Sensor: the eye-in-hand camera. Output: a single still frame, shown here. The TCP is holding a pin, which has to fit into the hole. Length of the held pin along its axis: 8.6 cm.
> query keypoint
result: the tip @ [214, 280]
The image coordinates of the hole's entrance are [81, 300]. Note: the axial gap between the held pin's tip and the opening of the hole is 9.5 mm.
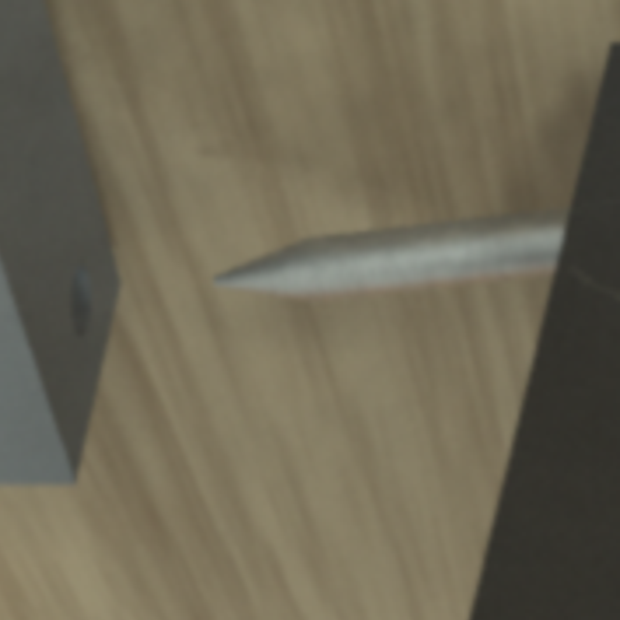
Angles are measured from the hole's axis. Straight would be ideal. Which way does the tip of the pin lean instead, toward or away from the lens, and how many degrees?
Away from the lens, 4°

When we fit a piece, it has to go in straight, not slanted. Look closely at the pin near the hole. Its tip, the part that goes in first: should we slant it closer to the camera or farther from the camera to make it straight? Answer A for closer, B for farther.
A

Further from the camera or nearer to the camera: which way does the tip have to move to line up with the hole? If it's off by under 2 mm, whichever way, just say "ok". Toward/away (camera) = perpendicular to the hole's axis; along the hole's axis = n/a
ok

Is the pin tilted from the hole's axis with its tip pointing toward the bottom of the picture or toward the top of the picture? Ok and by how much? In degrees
Down, 5°

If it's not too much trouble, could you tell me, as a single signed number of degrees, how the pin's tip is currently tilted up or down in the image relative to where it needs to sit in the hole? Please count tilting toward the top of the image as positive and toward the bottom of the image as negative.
-5°

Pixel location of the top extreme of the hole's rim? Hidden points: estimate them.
[81, 265]

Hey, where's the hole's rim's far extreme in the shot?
[90, 300]

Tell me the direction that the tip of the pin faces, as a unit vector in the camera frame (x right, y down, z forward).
[-0.99, 0.12, 0.10]

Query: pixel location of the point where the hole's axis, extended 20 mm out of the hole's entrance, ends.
[355, 295]

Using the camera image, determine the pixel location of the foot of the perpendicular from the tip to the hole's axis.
[211, 298]

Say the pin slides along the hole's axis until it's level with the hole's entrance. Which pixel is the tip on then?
[85, 283]

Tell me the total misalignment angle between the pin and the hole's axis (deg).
6°
